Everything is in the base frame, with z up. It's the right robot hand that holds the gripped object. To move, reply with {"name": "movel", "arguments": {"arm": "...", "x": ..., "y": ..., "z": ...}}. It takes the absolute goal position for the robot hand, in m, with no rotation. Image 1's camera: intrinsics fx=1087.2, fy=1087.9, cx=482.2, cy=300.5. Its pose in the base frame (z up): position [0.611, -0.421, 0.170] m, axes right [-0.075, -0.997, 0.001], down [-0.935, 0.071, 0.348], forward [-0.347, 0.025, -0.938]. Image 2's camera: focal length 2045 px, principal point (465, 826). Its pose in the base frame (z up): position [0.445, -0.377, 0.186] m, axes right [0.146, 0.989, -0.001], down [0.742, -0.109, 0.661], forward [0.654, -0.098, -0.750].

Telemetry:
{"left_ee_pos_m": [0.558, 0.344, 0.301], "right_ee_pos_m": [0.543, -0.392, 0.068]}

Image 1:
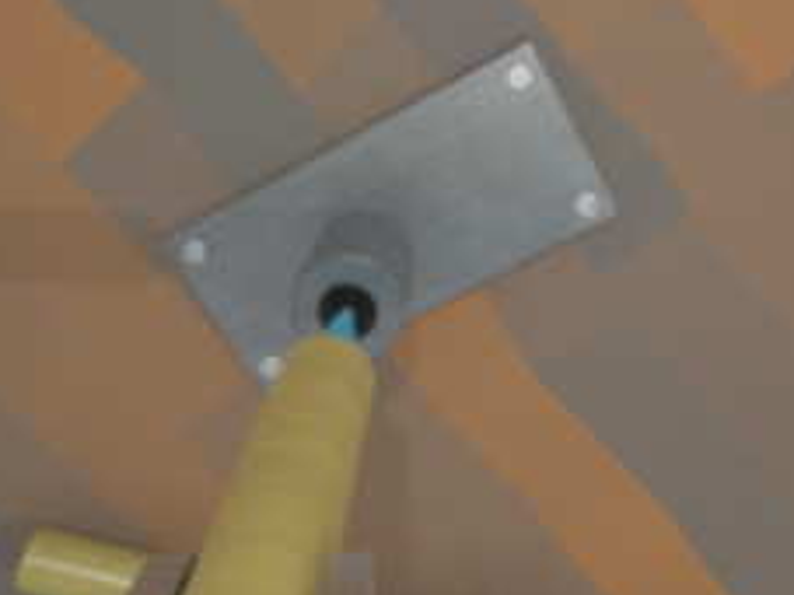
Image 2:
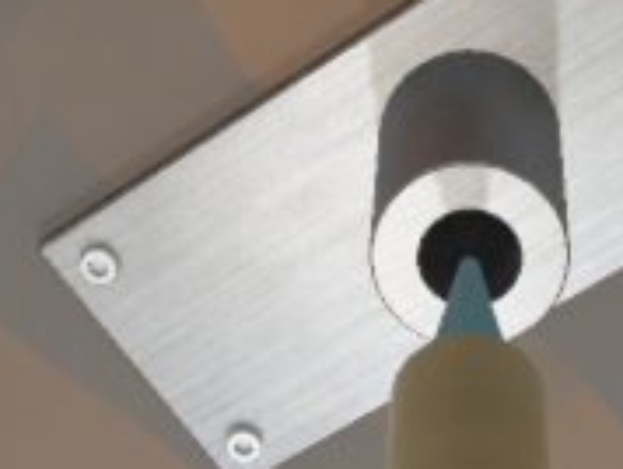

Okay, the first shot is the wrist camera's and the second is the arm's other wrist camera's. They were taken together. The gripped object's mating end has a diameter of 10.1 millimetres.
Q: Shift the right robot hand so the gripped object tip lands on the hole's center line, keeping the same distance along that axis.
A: {"name": "movel", "arguments": {"arm": "right", "x": 0.543, "y": -0.392, "z": 0.068}}

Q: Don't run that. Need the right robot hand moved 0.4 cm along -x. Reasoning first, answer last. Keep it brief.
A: Now at [0.543, -0.392, 0.068]
Move by [-0.004, 0.000, 0.000]
x: 0.543 - 0.004 = 0.539
y: -0.392 + 0.000 = -0.392
z: 0.068 + 0.000 = 0.068
Answer: {"name": "movel", "arguments": {"arm": "right", "x": 0.539, "y": -0.392, "z": 0.068}}
